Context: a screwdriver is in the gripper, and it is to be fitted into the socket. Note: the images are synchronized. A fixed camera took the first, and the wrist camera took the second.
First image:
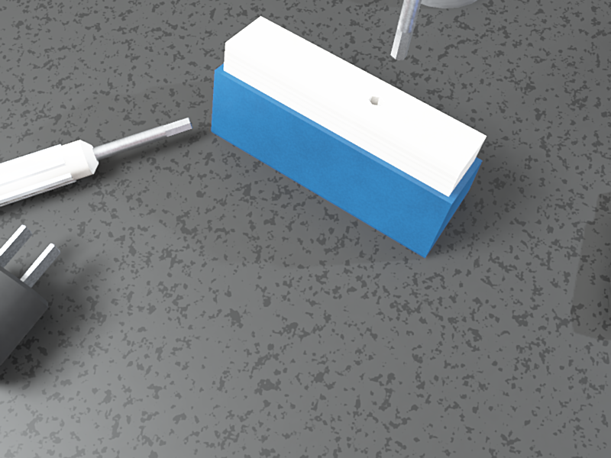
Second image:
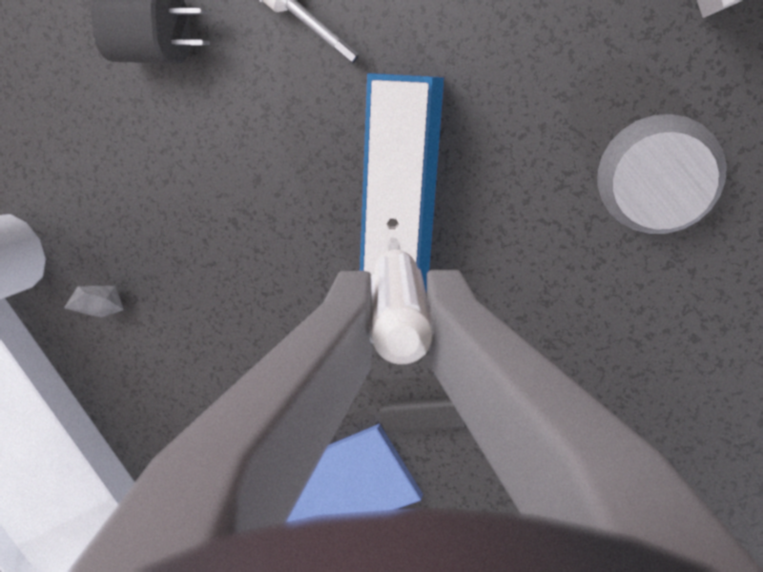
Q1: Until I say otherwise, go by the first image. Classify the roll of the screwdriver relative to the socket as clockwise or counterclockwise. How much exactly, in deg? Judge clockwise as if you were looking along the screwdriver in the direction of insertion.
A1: 4 degrees counterclockwise

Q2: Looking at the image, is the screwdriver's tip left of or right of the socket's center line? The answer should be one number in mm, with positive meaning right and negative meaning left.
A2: 3

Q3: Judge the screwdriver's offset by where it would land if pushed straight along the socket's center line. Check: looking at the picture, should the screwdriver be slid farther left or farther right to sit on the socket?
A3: Farther left

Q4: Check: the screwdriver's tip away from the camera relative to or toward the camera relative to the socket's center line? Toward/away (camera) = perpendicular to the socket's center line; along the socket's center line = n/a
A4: toward

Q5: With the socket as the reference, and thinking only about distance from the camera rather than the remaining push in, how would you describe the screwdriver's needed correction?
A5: Further from the camera

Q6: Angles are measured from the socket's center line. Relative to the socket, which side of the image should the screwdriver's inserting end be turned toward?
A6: Left

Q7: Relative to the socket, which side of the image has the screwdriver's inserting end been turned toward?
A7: Right

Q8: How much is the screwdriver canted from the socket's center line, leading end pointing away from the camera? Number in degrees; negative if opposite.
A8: -1
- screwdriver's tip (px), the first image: (398, 56)
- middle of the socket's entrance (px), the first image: (376, 100)
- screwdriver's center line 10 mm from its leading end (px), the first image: (405, 28)
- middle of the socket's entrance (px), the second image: (392, 224)
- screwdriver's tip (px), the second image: (393, 243)
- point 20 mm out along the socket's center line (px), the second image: (393, 236)
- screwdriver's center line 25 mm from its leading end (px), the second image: (394, 259)
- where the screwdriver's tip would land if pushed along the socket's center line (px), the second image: (393, 230)
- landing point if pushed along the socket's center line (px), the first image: (383, 103)

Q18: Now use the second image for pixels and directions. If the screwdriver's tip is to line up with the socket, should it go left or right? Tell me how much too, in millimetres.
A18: 0 mm
